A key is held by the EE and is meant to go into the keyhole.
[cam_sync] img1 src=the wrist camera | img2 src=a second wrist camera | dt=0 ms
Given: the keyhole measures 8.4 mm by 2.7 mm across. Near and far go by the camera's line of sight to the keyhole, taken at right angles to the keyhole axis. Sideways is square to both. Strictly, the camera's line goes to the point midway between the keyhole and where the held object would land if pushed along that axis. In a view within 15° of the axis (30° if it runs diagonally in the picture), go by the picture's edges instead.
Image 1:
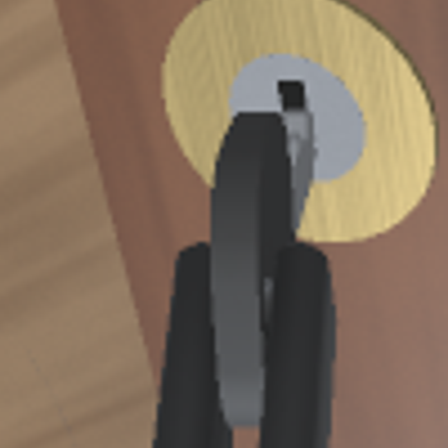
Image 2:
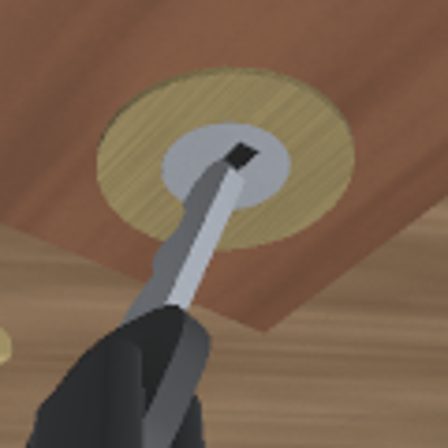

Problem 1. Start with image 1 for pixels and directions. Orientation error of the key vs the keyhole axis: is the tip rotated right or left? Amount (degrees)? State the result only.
Left, 6.5°
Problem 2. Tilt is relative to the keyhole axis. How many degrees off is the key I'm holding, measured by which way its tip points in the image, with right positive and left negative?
-6.5°
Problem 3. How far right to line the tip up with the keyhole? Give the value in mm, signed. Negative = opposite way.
-0.9
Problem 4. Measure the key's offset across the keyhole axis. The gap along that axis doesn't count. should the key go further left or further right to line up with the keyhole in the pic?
further left
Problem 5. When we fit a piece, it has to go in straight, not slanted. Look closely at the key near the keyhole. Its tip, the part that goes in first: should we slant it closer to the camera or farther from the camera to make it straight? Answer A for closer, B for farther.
A
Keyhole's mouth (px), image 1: [296, 119]
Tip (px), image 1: [302, 127]
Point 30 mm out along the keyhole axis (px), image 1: [153, 301]
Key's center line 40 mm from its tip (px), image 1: [246, 300]
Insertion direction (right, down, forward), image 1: [0.30, -0.58, 0.75]
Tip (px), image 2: [222, 168]
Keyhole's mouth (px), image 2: [225, 168]
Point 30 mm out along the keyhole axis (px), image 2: [243, 405]
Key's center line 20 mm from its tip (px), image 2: [157, 306]
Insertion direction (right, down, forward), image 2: [-0.01, -0.87, 0.50]
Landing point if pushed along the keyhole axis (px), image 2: [222, 163]
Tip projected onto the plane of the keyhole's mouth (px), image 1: [305, 123]
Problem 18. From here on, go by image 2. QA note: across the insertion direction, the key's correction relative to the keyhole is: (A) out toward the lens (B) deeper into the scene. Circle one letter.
B
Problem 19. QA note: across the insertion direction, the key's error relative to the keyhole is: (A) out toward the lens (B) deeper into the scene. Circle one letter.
A
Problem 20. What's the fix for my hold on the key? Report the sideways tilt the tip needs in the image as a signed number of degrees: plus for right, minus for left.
-21.5°
